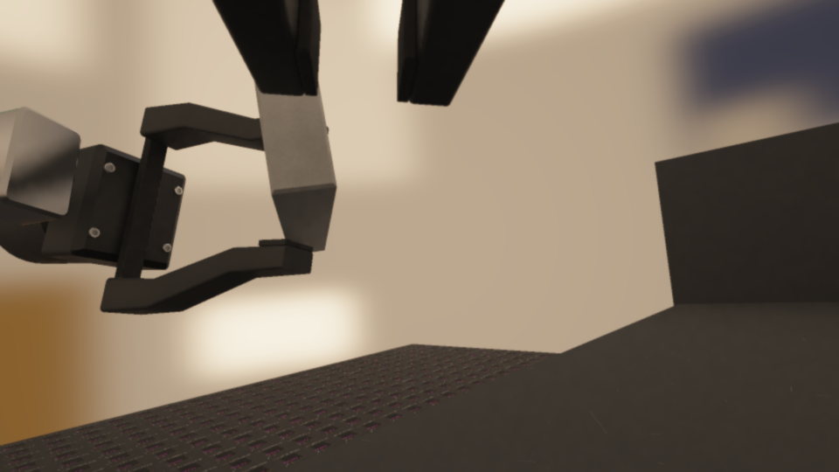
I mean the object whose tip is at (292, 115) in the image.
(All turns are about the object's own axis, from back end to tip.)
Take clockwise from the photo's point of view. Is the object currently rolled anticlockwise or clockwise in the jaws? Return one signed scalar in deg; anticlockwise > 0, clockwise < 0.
+16
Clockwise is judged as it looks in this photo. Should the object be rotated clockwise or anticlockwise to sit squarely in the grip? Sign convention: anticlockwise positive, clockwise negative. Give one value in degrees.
-16
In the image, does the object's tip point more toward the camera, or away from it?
toward
